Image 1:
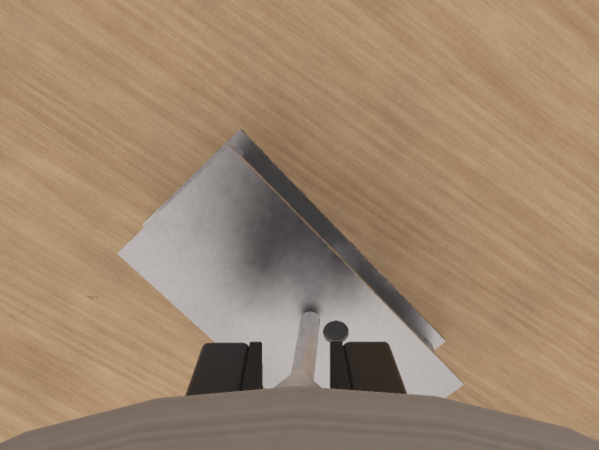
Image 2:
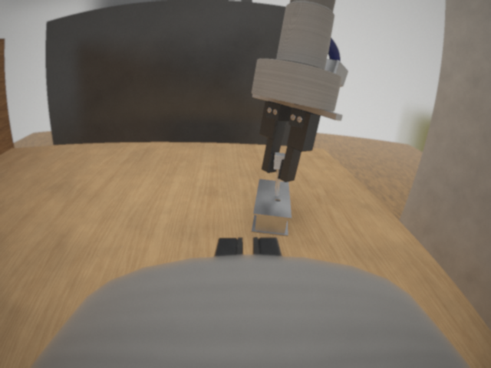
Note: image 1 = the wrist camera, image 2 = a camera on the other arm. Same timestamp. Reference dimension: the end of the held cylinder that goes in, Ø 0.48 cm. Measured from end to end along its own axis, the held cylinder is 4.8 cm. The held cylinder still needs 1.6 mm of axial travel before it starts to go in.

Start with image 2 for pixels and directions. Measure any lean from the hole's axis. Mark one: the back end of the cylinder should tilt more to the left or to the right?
right
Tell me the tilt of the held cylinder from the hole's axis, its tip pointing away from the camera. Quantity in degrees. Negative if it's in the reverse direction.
-2
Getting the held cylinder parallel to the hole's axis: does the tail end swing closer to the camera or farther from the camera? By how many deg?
2° closer
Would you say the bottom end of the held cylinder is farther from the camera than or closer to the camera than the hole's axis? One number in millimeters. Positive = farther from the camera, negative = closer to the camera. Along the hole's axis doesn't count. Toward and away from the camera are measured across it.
7.3
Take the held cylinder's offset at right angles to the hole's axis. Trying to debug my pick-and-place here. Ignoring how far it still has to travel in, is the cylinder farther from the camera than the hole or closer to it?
Farther
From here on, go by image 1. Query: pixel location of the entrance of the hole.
x=335, y=332
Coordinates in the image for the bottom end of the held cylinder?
x=310, y=319
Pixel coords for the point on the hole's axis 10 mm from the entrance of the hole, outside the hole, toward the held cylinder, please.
x=337, y=353
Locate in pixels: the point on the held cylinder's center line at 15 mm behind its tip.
x=305, y=352
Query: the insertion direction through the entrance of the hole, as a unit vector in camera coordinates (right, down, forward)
[0.02, -0.32, 0.95]
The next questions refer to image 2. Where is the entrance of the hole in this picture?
x=277, y=200
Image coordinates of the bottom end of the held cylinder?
x=276, y=195
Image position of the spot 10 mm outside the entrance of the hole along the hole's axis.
x=278, y=192
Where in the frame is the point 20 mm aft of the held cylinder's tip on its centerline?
x=278, y=179
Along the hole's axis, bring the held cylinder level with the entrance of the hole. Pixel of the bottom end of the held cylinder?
x=276, y=196
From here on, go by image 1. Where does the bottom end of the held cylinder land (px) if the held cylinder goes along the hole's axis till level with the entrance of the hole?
x=310, y=316
